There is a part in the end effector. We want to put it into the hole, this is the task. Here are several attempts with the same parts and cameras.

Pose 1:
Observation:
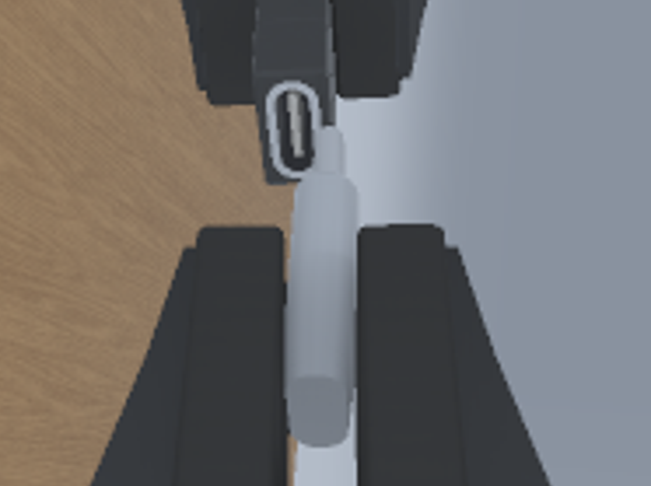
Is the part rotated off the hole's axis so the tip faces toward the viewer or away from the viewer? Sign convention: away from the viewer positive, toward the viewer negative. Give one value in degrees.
-6
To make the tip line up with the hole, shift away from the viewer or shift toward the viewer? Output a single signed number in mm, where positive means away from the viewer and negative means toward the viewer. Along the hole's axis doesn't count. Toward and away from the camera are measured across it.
-2
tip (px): [331, 159]
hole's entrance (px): [295, 131]
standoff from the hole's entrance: 2 mm

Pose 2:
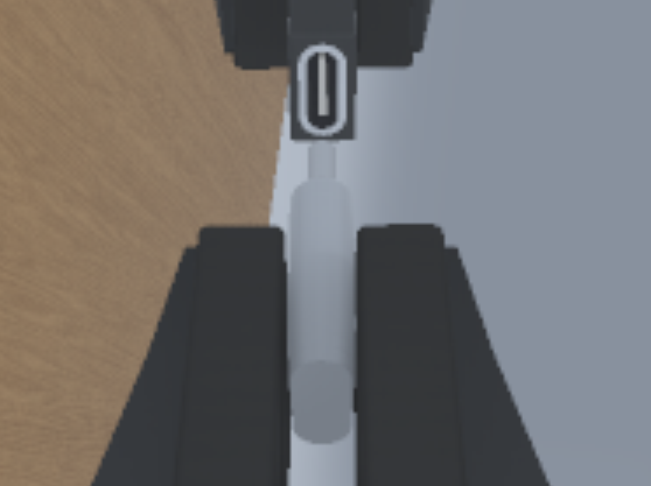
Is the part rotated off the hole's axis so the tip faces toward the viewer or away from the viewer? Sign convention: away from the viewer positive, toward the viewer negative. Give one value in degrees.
0
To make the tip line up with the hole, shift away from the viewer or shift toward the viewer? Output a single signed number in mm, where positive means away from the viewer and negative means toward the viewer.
0
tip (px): [322, 175]
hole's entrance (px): [322, 91]
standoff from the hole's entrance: 13 mm
